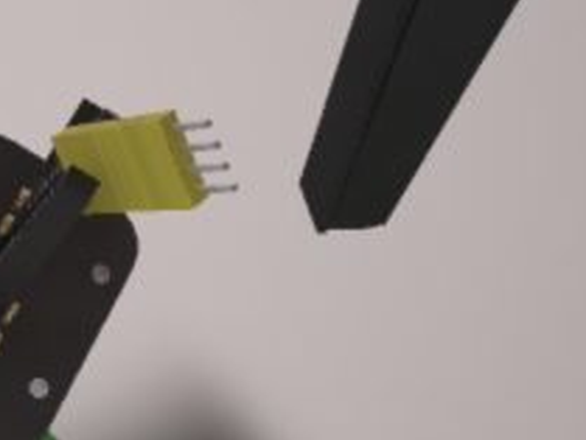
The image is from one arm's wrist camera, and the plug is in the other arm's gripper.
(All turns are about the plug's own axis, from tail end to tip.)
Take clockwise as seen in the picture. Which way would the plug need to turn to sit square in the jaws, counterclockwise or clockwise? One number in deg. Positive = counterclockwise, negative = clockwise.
24

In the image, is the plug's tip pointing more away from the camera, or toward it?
toward

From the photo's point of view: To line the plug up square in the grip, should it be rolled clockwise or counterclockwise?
counterclockwise
